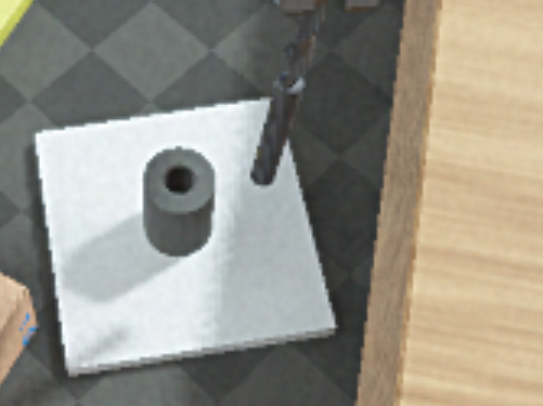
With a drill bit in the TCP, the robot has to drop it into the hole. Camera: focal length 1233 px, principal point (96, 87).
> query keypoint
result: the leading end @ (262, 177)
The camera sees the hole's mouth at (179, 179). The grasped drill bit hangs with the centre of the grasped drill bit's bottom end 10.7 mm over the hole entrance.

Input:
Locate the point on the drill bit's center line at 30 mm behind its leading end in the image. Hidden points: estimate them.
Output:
(300, 49)
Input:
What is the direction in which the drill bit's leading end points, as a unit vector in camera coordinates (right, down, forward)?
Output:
[-0.04, 0.58, 0.82]
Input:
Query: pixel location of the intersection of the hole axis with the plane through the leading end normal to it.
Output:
(180, 145)
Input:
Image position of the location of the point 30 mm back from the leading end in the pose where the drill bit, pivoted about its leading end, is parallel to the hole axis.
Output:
(279, 64)
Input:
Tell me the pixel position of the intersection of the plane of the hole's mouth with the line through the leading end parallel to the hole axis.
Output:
(257, 209)
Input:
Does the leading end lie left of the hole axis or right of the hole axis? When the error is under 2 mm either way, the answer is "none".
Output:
Right
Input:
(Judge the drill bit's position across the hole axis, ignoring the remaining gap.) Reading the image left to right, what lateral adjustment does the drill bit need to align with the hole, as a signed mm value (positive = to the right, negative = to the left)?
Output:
-11.9 mm
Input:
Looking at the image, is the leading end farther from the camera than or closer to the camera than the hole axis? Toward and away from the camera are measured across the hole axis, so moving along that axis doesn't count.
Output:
Closer
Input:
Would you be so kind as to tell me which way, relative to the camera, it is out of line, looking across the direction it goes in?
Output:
Toward the camera
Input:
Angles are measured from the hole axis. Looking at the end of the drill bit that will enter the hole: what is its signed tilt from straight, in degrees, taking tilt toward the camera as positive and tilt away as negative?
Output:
5°
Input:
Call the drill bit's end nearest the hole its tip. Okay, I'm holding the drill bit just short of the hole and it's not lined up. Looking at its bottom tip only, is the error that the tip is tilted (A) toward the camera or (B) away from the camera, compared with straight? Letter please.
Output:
A
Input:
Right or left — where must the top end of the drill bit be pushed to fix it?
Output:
It must be pushed to the left.
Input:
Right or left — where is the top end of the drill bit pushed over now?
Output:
It is pushed over to the right.
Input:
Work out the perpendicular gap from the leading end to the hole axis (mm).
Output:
12.5 mm
